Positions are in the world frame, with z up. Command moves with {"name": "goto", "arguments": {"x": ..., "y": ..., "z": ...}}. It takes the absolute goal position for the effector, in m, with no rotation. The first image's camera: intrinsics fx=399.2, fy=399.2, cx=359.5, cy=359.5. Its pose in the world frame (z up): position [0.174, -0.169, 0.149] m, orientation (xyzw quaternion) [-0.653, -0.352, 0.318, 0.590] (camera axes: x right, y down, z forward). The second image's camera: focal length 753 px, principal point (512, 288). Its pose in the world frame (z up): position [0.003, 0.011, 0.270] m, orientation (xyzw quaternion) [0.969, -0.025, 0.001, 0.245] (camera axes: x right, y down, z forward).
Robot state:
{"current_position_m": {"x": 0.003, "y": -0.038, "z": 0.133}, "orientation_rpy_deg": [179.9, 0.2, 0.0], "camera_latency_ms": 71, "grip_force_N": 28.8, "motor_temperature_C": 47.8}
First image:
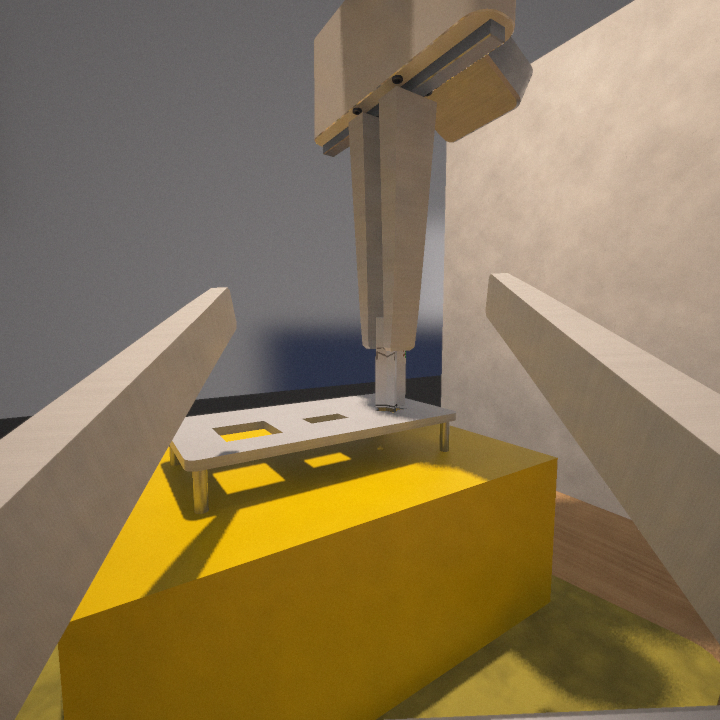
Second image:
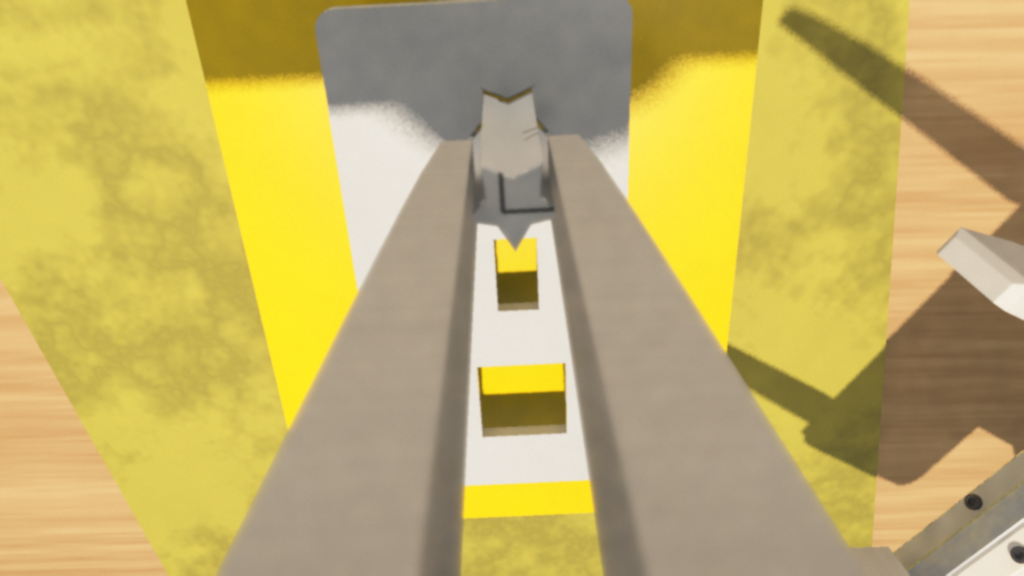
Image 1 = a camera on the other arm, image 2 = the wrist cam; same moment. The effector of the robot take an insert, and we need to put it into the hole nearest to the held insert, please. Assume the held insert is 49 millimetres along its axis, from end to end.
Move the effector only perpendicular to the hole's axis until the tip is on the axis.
{"name": "goto", "arguments": {"x": 0.003, "y": -0.038, "z": 0.133}}
